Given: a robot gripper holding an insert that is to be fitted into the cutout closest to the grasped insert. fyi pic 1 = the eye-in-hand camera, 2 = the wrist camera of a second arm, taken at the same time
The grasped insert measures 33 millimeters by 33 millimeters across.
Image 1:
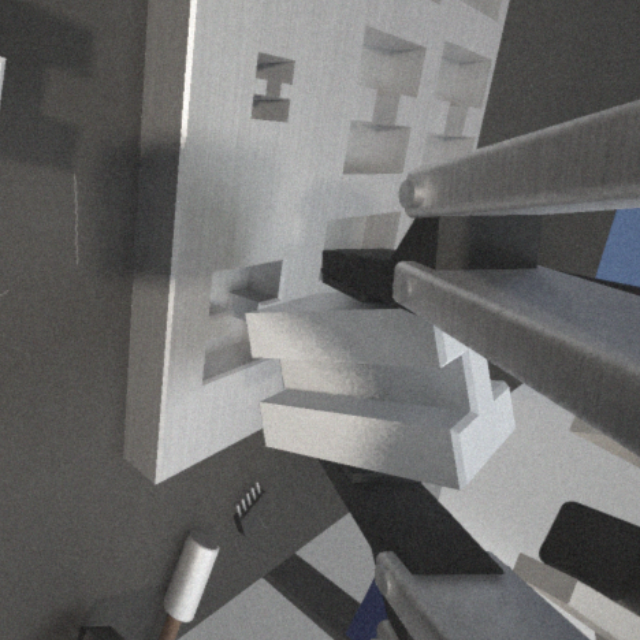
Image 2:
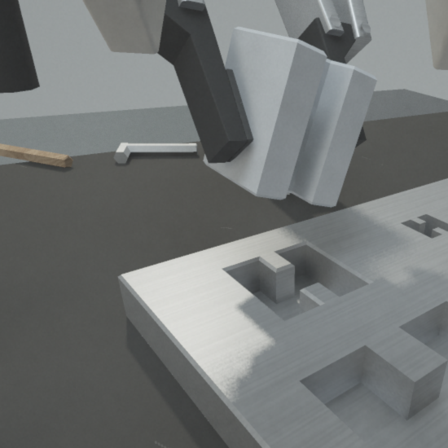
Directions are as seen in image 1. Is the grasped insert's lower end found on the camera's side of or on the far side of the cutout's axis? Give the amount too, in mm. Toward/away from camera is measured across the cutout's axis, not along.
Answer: camera's side, 14.2 mm
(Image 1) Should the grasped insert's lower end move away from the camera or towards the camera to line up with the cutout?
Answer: away
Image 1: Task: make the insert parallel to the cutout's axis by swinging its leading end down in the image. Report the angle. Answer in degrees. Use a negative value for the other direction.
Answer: -18
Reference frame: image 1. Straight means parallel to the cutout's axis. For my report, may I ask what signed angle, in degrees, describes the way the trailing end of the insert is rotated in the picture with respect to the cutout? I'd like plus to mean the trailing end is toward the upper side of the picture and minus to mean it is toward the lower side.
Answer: +18°
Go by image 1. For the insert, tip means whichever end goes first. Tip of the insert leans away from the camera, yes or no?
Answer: Yes
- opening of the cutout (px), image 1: [246, 319]
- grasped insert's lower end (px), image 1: [290, 363]
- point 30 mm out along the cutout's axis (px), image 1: [330, 352]
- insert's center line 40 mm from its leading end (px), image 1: [460, 374]
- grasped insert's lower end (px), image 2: [269, 186]
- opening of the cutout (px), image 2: [297, 275]
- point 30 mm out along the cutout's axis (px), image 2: [298, 194]
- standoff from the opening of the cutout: 27.5 mm
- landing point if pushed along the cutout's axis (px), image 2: [270, 257]
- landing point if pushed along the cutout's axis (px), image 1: [214, 329]
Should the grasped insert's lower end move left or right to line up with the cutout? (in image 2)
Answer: right
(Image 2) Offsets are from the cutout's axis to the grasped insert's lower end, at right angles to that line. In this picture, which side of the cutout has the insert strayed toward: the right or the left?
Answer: It has strayed toward the left.
